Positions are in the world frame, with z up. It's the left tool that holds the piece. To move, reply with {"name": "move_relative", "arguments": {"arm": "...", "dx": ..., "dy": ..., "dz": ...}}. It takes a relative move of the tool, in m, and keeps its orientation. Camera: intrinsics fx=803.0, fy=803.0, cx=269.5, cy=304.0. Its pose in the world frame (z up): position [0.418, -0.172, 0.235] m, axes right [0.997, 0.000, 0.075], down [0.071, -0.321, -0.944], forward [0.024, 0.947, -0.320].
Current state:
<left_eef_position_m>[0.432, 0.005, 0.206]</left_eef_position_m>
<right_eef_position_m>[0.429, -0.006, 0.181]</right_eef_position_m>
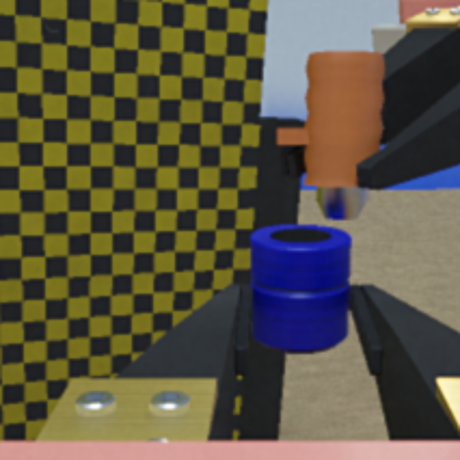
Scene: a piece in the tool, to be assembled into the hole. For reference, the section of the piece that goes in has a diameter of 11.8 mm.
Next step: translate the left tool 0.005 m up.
{"name": "move_relative", "arguments": {"arm": "left", "dx": 0.000, "dy": 0.000, "dz": 0.005}}
